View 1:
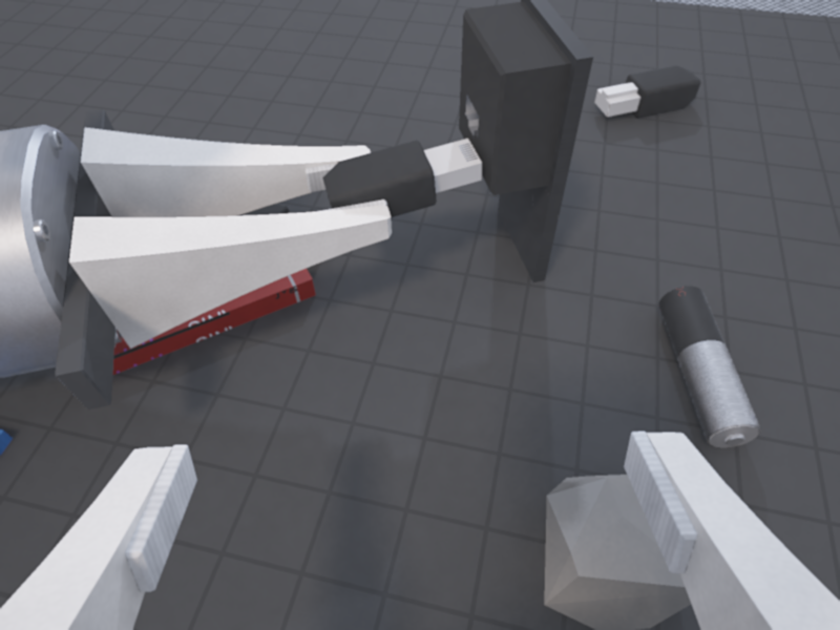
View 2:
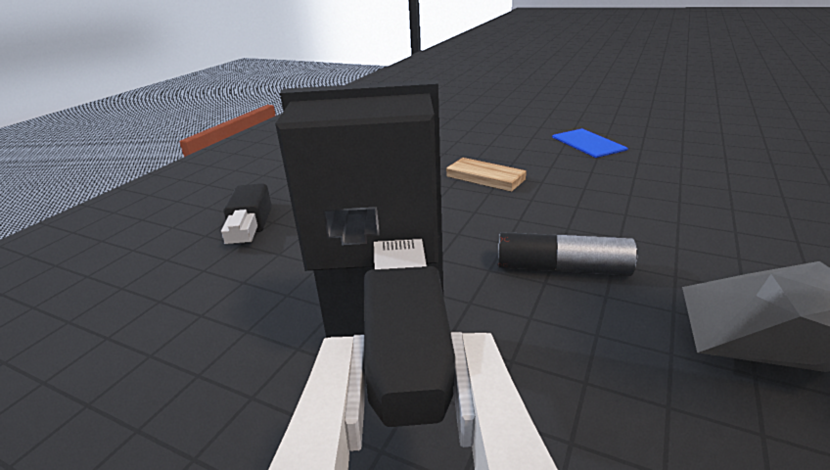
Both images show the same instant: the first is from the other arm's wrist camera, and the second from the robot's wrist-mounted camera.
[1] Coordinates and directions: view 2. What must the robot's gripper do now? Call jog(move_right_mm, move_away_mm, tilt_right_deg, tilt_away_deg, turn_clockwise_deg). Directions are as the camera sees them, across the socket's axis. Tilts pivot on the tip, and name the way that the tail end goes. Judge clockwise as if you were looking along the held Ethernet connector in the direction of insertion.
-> jog(-11.9, -5.8, -4, -4, -2)
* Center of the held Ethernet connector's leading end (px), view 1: (475, 159)
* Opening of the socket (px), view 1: (472, 115)
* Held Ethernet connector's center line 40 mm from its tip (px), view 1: (346, 194)
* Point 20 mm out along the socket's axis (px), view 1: (407, 126)
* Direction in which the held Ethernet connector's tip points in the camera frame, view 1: [0.95, -0.29, 0.11]
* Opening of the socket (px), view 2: (351, 222)
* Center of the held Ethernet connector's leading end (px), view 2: (398, 250)
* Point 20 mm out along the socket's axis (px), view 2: (343, 269)
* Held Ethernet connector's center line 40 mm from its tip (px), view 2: (411, 383)
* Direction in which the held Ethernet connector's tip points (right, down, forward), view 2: [-0.09, -0.57, 0.82]
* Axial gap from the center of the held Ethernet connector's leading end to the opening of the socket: 2.0 mm
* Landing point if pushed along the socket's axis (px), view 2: (398, 246)
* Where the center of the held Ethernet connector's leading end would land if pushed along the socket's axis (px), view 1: (481, 157)
